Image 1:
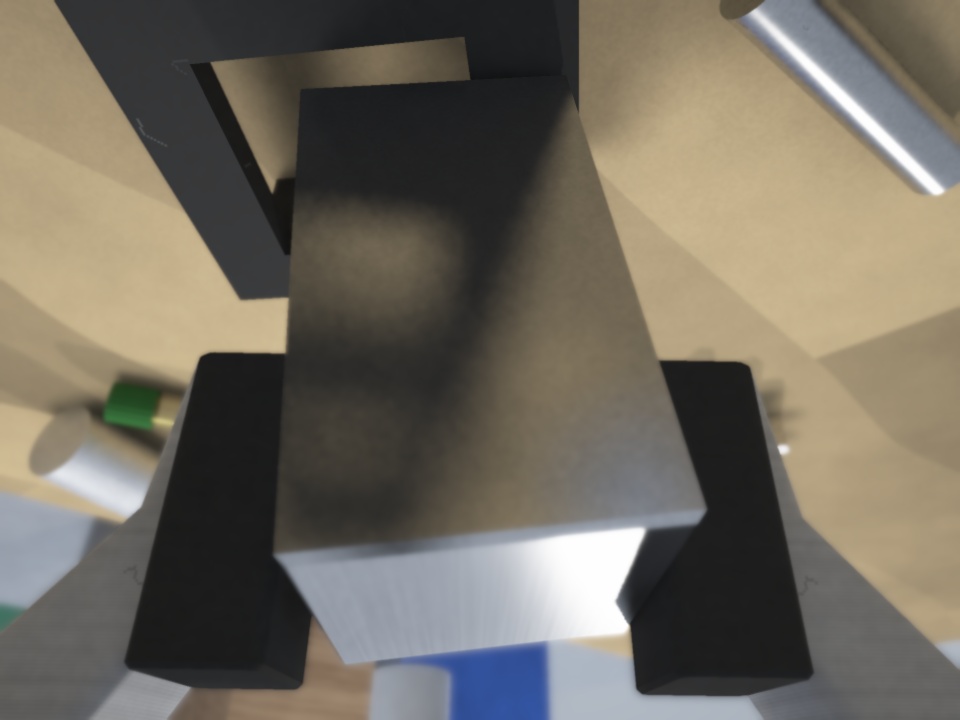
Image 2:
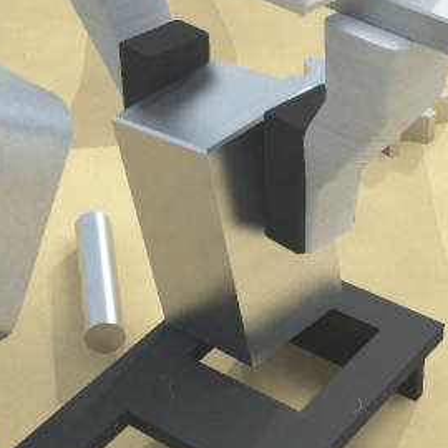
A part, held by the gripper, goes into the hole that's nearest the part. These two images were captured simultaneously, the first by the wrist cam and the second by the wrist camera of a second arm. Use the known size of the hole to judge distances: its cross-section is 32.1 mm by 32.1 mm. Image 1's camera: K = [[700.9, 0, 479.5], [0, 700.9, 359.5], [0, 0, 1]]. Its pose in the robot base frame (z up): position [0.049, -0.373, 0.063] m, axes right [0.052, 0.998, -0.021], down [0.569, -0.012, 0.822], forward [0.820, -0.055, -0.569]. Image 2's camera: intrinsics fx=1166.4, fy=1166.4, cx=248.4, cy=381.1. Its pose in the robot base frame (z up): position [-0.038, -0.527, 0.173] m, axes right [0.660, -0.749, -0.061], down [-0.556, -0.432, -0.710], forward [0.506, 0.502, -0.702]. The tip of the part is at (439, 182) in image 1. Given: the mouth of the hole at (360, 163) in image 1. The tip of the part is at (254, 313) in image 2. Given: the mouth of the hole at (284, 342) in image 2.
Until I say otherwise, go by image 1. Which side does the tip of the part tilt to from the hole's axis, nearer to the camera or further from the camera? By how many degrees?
Further, 2°
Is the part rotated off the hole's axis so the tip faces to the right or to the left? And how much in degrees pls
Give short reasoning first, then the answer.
Tip at (439, 182)
50 mm back along its center line: (483, 550)
If it were straight, that would be at (409, 557)
The difference has a component of 71.4 px to the right
At about 11.0 px/mm, that's 71.4 / 11.0 = 6.5 mm
Its back end leans asin(6.5 / 50) = 7° that way, so its tip points to the left
So: Left, 7°
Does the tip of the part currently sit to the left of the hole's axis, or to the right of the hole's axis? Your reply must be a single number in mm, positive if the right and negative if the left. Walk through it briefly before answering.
Tip at (439, 182), hole at (360, 163)
Gap along the axis ≈ 2.3 mm
Pushed straight in, it lands at (440, 170)
Its miss has a component of 80.2 px to the right
Scale that way ≈ 7.64 px/mm
Offset = 80.2 / 7.64 = 10.5 mm
So: +10.5
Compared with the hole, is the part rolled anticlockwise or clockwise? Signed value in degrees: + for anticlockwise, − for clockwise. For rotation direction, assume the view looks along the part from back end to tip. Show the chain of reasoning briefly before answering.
Across its tip, its midline runs from (328, 189) to (546, 175)
Matched to the hole, that would run from (331, 200) to (547, 164)
So it's rolled about 8° clockwise
So: -8
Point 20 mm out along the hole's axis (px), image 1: (339, 278)
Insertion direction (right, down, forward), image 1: [0.02, -0.82, 0.57]
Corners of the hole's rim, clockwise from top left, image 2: (187, 355), (270, 280), (380, 329), (299, 411)
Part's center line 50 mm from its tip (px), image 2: (214, 122)
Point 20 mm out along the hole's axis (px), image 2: (280, 275)
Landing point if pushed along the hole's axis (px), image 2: (254, 320)
